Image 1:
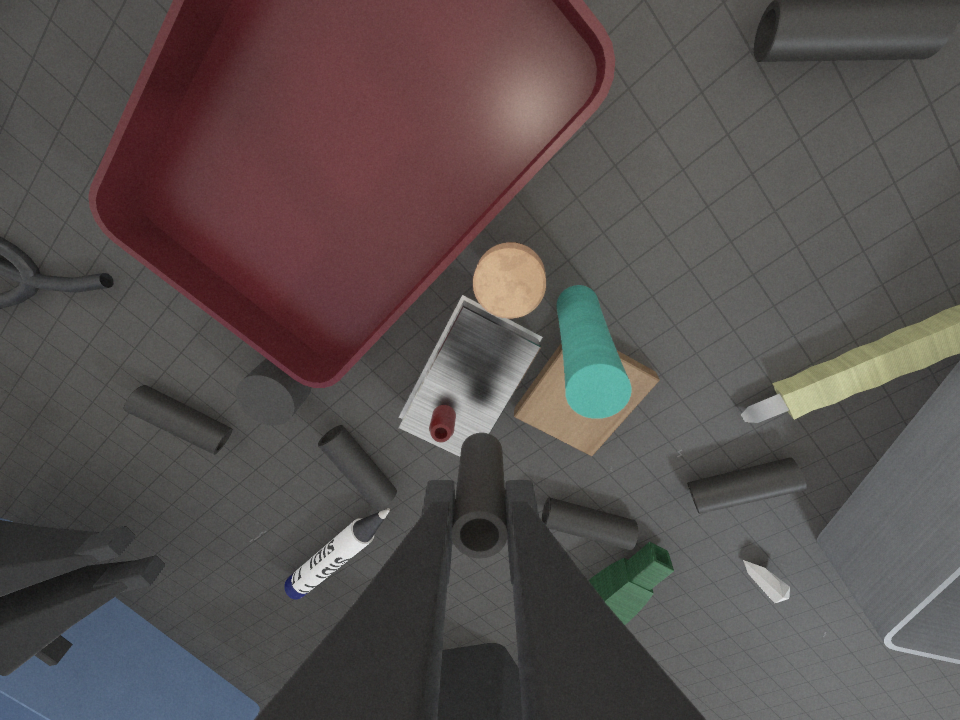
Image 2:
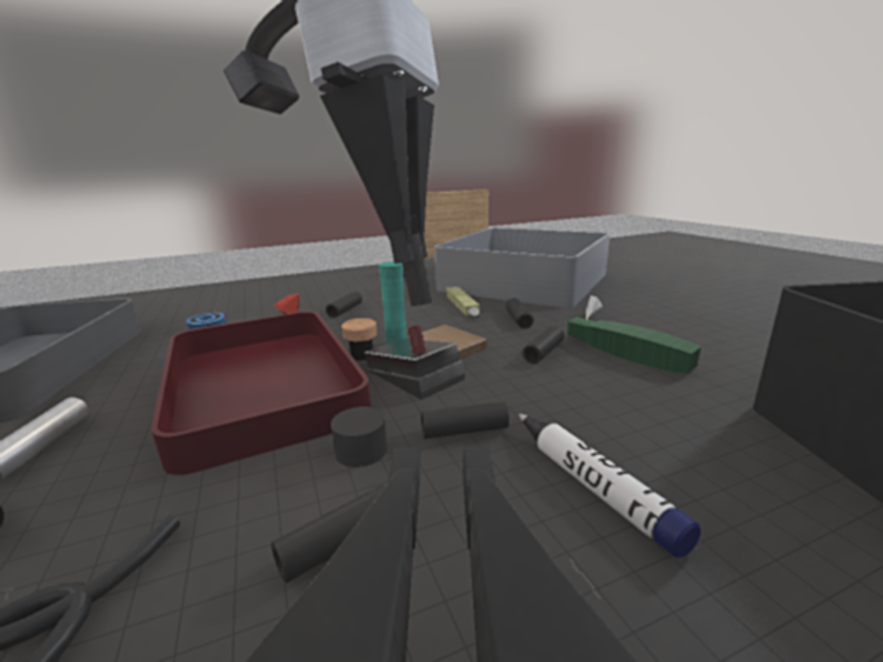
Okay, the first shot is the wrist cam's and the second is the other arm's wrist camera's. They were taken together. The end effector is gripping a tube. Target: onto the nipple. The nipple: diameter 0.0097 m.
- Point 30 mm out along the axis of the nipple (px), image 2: (405, 279)
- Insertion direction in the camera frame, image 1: [0.00, -0.30, 0.95]
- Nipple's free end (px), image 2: (414, 326)
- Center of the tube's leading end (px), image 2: (421, 303)
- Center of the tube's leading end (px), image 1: (481, 450)
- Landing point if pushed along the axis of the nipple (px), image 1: (481, 435)
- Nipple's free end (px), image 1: (440, 433)
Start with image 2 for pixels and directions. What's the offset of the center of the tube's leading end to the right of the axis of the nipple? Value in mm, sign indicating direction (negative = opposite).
7.2
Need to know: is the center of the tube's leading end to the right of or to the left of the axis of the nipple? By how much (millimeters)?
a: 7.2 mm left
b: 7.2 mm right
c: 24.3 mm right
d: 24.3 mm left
b
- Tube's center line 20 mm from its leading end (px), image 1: (480, 482)
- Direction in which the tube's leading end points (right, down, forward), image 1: [0.02, -0.30, 0.95]
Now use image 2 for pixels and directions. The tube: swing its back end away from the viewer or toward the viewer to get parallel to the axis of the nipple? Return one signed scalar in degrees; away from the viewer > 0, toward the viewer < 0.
1
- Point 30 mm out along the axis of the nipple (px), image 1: (432, 477)
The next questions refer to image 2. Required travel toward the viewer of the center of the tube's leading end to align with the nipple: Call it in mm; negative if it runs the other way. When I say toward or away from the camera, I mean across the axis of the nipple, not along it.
13.4
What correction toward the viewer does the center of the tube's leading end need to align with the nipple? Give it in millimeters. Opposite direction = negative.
13.4
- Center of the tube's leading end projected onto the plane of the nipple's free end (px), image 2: (424, 321)
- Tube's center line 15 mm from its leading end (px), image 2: (416, 280)
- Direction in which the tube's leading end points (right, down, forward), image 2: [0.18, 0.96, 0.21]
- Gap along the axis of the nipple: 11.8 mm
